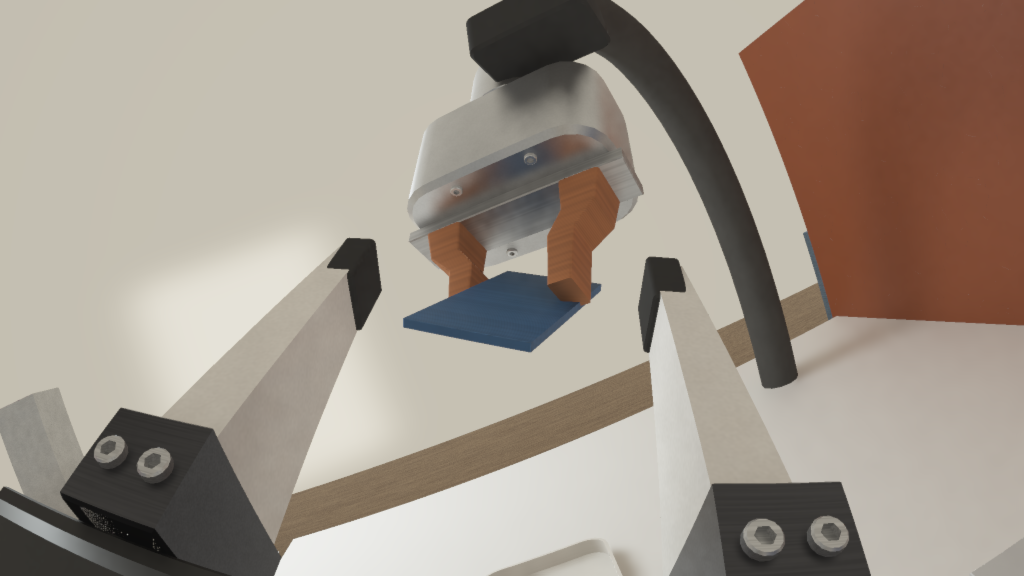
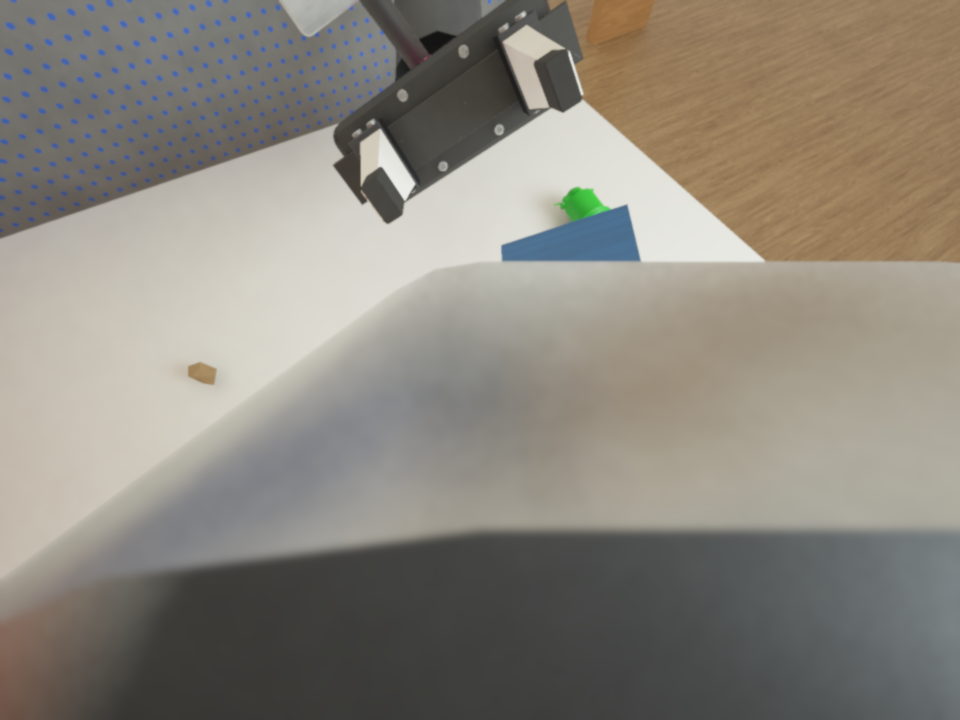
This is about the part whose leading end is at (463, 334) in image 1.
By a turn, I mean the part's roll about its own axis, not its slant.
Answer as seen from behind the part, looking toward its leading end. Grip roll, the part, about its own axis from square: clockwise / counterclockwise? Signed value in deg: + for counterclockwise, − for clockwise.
25
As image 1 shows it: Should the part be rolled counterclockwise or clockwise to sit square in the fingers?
Counterclockwise
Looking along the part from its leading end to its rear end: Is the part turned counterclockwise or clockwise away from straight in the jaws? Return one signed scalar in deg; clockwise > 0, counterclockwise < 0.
25
